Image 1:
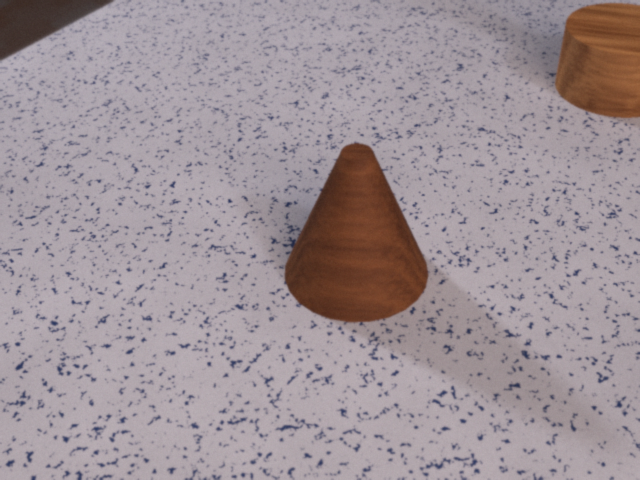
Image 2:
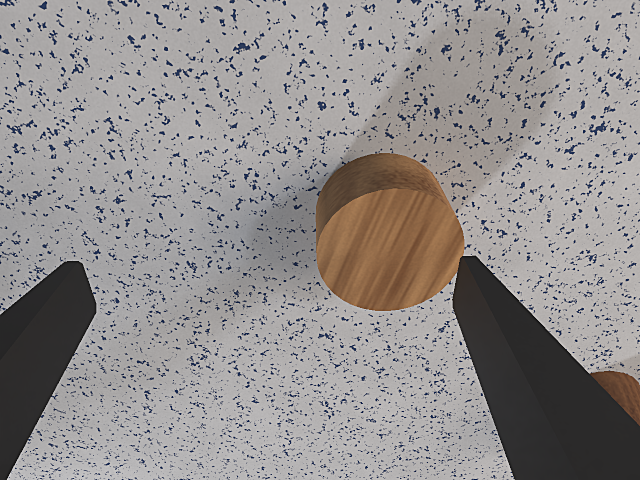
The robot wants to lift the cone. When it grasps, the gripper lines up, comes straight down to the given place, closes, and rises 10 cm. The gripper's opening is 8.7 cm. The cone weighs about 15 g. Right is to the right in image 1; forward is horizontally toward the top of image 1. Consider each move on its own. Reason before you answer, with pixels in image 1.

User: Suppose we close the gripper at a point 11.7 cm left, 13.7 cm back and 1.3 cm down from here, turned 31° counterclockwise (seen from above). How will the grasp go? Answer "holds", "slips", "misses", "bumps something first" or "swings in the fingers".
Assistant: Open fingertips: [269, 101] and [442, 268]
Their height above the table: 3.7 cm
Way in: clear.
The fingers overlap it by 0.5 cm from their tips.
Width at the pads: 1.1 cm
Once gripped, the pads press on it about 20° from head-on.
Weight: about 15 g
Center of mass: [356, 237], 0.1 cm horizontally from the middle of where it's gripped
The pads can hold that.
Answer: holds

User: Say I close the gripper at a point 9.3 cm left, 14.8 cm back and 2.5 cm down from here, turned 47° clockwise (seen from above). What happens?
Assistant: Open fingertips: [312, 316] and [537, 168]
Their height above the table: 2.5 cm
Way in: clear.
Between the pads: nothing. They close 0.5 cm to the side of it.
Answer: The fingers miss it, and close on air.

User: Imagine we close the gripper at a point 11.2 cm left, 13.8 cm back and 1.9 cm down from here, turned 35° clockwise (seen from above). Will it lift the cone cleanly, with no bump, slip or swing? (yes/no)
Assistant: Open fingertips: [261, 286] and [443, 121]
Their height above the table: 3.1 cm
Way in: clear.
The fingers overlap it by 1.1 cm from their tips.
Width at the pads: 1.7 cm
Once gripped, the pads press on it about 20° from head-on.
Weight: about 15 g
Center of mass: [356, 237], 0.2 cm horizontally from the middle of where it's gripped
The pads can hold that.
Answer: yes

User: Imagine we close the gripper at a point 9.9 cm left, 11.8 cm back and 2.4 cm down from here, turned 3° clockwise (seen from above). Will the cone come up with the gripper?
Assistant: Open fingertips: [408, 264] and [404, 89]
Their height above the table: 2.6 cm
Way in: clear.
The fingers overlap it by 1.1 cm from their tips.
They only catch its edge, so the first finger pushes it aside.
Answer: No.
